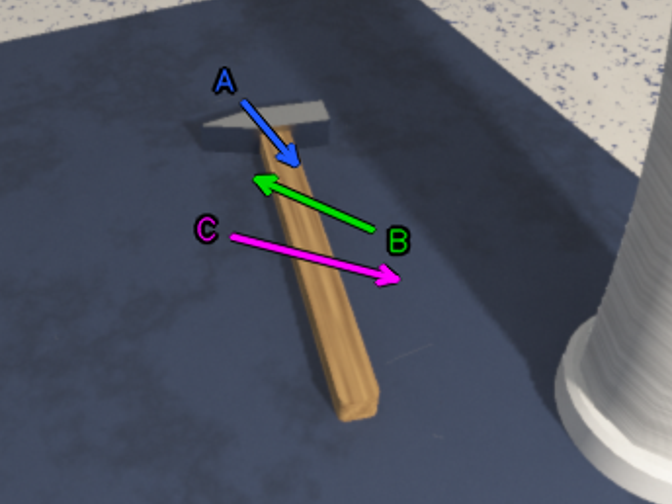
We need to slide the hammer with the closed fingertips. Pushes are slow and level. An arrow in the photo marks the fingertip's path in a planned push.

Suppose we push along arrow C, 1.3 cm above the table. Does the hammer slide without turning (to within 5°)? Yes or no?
No
